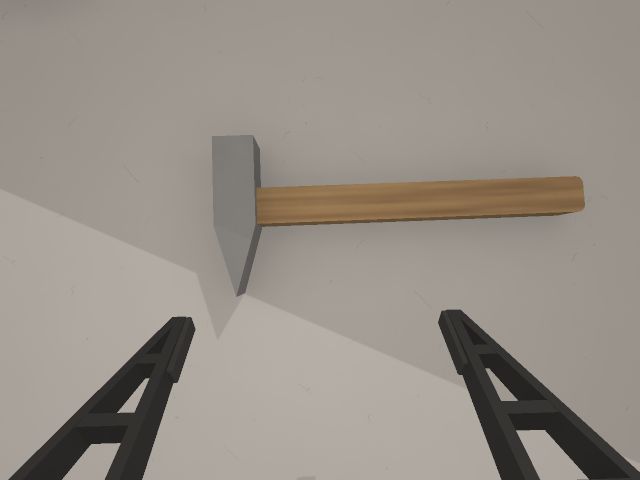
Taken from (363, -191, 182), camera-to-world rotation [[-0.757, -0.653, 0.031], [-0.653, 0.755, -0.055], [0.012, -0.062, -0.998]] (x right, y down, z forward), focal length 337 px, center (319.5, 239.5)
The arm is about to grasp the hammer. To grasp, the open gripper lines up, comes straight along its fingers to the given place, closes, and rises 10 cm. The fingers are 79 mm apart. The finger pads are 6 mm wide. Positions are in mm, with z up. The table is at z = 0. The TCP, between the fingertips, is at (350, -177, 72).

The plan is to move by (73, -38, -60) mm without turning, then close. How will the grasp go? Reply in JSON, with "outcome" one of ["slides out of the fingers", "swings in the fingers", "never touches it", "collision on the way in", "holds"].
{"outcome": "holds"}
